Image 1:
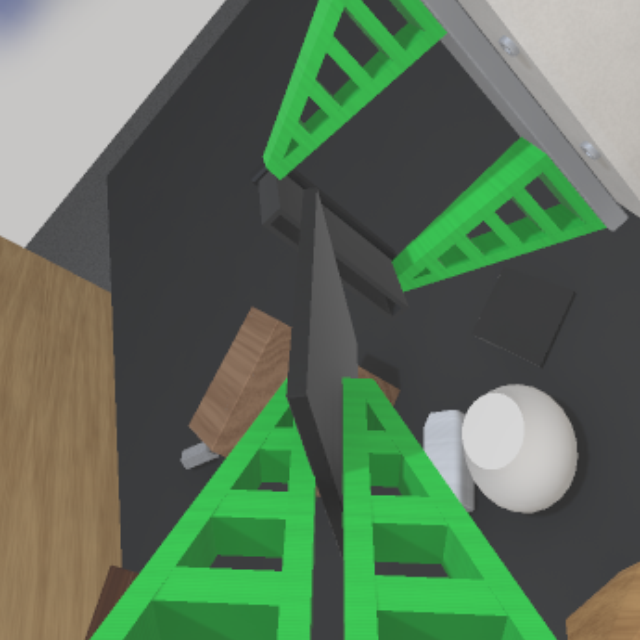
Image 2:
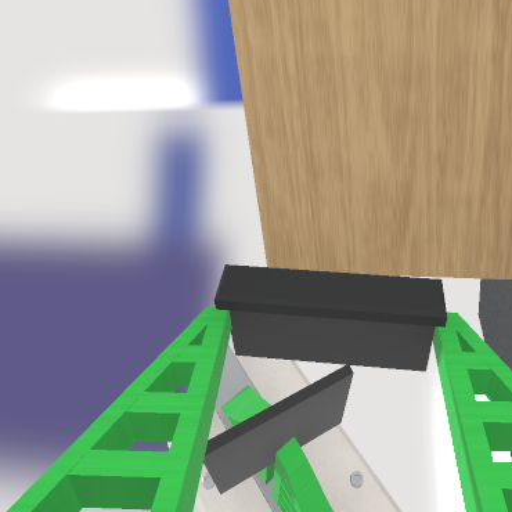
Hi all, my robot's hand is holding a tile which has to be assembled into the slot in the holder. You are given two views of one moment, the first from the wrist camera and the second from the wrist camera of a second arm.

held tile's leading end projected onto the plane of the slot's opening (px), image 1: (321, 224)
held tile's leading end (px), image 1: (332, 270)
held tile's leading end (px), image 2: (280, 407)
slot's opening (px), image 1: (339, 268)
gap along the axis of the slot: 16.7 mm
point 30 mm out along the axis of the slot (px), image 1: (364, 366)
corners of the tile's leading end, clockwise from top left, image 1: (303, 188), (317, 186), (356, 342), (345, 343)
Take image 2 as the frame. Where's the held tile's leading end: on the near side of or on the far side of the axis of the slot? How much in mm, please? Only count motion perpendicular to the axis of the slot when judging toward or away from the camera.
near side, 3.5 mm
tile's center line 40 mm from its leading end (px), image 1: (329, 457)
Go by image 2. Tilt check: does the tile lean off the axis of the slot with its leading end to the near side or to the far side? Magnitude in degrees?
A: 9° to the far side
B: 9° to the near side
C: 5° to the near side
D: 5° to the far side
B
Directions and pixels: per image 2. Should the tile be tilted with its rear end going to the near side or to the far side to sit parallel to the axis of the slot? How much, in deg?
near side, 9°
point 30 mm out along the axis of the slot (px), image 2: (330, 411)
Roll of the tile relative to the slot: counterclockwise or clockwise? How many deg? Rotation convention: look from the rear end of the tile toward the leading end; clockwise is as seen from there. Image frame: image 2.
clockwise, 32°
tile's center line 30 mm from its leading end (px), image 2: (281, 439)
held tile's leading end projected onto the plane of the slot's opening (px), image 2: (275, 371)
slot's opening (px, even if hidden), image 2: (330, 350)
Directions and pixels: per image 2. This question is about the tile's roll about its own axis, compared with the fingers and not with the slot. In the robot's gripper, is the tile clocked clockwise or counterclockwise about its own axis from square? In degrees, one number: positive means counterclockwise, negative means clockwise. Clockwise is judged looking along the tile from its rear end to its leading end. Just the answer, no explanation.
12
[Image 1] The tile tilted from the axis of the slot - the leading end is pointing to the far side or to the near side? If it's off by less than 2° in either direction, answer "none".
none
